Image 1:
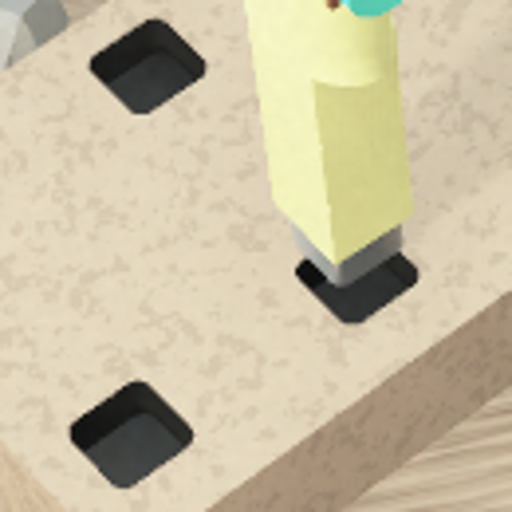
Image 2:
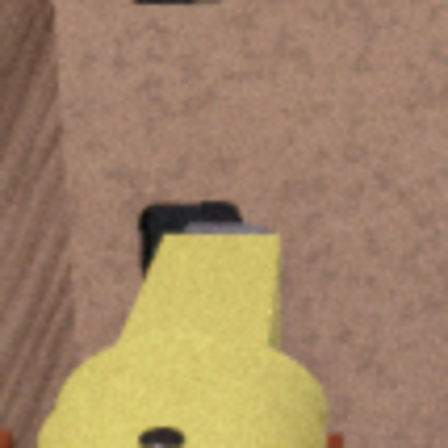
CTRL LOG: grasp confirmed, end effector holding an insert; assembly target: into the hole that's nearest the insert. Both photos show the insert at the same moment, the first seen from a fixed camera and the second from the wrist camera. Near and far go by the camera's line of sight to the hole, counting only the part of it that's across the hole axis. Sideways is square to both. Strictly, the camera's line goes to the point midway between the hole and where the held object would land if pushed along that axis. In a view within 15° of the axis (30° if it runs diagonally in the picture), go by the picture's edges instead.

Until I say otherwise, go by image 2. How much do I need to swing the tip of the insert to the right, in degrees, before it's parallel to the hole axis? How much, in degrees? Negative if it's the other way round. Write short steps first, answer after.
Tip at (227, 267)
50 mm back along its center line: (187, 433)
If it were straight, that would be at (171, 428)
The difference has a component of 16.7 px to the right
At about 11.83 px/mm, that's 16.7 / 11.83 = 1.4 mm
Its rear end leans asin(1.4 / 50) = 2° that way, so its tip points to the left
=> 2
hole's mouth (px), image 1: (357, 273)
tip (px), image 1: (348, 243)
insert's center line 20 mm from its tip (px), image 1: (336, 147)
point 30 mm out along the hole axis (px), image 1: (342, 134)
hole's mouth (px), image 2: (191, 252)
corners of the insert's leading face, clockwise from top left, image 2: (183, 225), (270, 226), (270, 309), (184, 308)
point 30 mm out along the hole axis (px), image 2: (155, 332)
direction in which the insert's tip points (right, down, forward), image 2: [0.03, -0.19, 0.98]
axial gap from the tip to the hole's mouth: 0.3 mm
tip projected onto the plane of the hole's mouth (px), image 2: (227, 267)
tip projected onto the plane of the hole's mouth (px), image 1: (348, 244)
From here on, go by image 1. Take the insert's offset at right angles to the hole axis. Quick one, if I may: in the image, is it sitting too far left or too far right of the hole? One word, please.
left
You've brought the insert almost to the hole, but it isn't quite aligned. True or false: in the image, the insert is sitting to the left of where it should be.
True
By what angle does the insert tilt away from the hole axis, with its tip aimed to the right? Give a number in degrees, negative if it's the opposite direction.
0
